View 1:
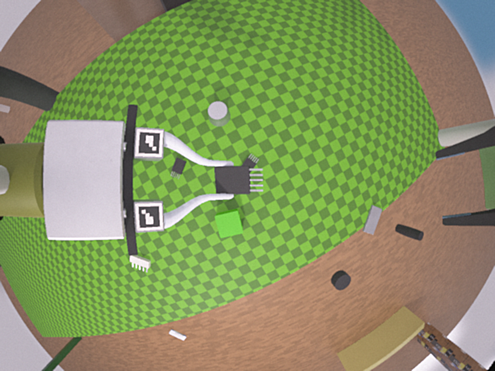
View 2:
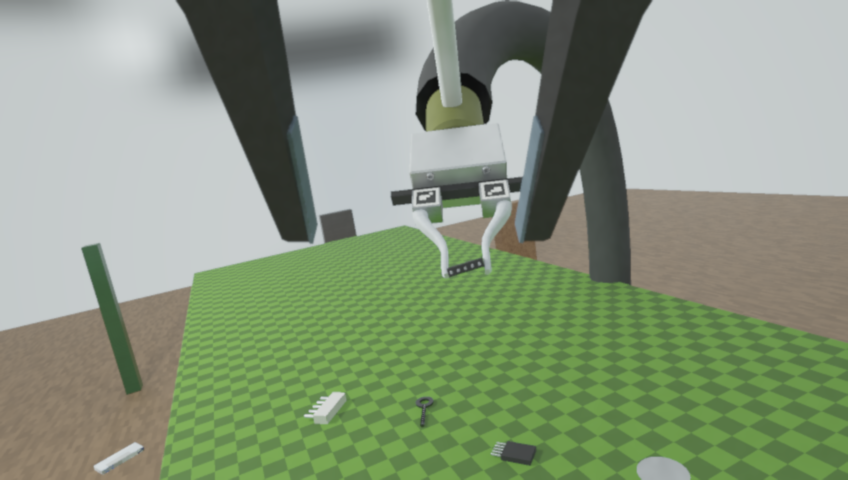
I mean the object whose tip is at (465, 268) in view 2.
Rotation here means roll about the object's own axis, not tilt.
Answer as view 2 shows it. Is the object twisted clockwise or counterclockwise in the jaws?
Counterclockwise

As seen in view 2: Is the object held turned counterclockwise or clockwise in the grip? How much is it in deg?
Counterclockwise, 12°
